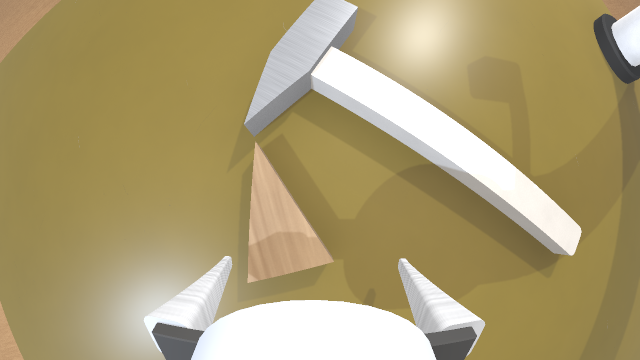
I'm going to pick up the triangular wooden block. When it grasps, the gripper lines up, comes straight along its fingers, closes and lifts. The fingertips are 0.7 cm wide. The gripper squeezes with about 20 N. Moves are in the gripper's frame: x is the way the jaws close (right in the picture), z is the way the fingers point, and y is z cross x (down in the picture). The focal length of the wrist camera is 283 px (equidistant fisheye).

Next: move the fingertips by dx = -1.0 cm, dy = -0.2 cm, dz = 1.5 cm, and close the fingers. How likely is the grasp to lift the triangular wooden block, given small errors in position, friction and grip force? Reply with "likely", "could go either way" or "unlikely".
likely
